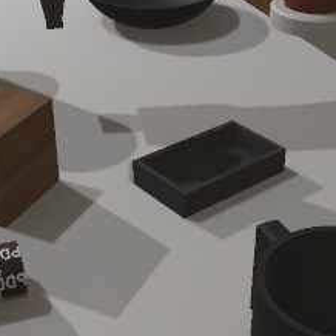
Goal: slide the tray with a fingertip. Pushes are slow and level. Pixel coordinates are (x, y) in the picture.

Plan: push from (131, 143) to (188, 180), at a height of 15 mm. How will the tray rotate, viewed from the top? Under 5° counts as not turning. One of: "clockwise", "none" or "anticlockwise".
anticlockwise
